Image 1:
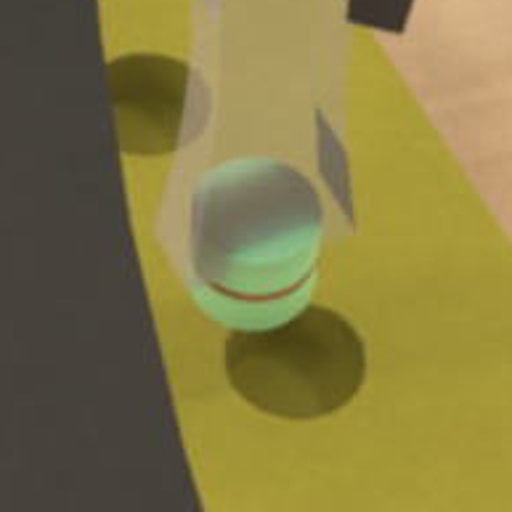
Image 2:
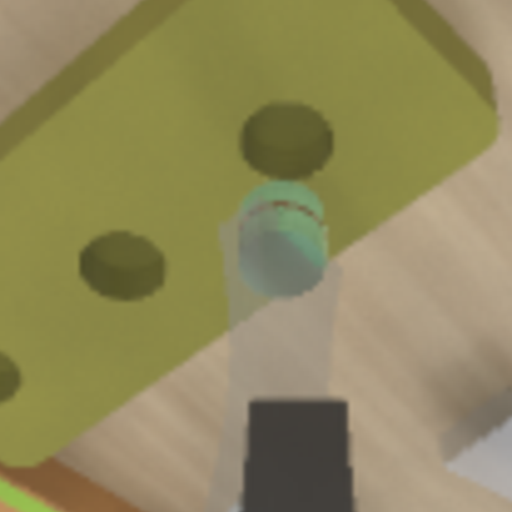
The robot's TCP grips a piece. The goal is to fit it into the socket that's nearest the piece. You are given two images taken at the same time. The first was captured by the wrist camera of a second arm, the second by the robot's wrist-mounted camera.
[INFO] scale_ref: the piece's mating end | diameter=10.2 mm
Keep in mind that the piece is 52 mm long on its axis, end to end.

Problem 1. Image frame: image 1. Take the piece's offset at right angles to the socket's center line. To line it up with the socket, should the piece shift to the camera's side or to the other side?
the camera's side
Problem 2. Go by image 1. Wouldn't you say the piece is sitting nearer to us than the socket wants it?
No
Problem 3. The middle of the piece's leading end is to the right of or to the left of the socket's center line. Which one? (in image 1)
Left
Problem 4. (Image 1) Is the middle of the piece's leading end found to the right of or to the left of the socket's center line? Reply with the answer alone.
Left
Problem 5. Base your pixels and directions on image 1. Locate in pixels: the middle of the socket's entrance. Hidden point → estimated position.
[295, 358]
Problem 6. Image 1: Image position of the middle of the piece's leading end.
[250, 280]
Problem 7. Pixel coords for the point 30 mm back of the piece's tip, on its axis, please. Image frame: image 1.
[270, 43]
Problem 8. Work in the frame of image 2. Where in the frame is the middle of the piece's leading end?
[282, 213]
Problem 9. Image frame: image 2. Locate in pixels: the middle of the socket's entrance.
[286, 142]
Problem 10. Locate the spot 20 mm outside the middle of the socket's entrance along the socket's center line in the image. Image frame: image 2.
[285, 245]
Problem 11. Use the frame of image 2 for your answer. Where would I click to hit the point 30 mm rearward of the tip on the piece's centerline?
[279, 387]
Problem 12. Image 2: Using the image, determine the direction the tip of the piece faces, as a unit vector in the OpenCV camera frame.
[0.00, -0.66, 0.75]
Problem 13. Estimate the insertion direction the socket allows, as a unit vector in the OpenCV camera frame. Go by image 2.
[0.00, -0.66, 0.75]
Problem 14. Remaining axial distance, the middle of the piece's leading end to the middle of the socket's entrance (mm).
8.4 mm
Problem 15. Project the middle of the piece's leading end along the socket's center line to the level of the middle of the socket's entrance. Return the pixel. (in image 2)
[282, 172]
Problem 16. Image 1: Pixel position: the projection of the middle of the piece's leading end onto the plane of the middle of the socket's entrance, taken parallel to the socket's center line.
[245, 338]
